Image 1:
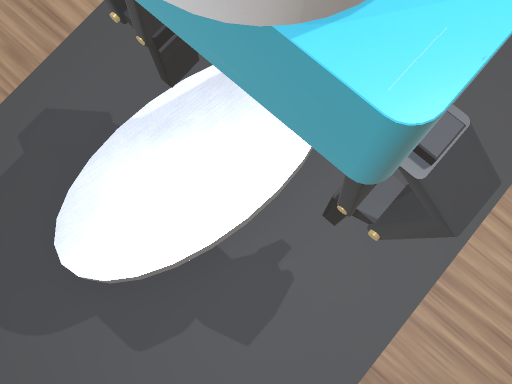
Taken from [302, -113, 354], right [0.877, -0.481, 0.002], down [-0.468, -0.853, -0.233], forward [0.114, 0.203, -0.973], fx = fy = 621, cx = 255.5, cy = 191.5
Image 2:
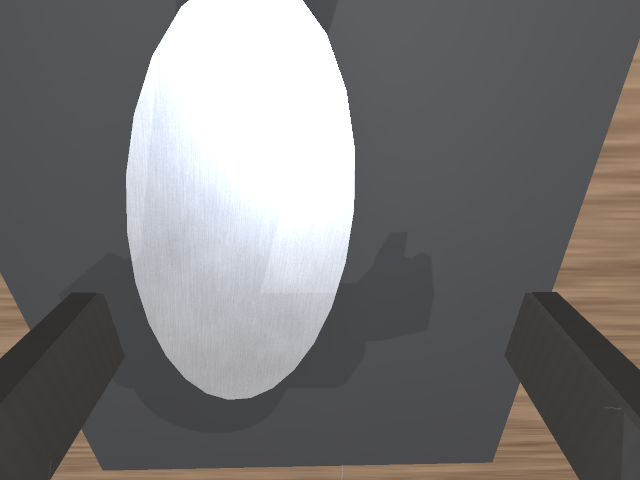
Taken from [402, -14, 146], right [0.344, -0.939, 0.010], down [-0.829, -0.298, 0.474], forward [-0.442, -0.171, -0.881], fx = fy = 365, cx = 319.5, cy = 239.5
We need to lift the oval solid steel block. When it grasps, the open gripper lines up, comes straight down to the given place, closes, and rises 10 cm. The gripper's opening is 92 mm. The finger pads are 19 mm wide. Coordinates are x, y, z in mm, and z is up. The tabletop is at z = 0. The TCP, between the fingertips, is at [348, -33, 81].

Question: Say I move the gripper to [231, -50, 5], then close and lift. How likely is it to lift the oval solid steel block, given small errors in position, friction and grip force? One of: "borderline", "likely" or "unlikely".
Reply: unlikely

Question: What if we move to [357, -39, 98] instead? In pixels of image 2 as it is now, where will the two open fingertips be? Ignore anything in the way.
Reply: [109, 362] and [611, 361]

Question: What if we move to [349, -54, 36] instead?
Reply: [239, 250] and [502, 250]
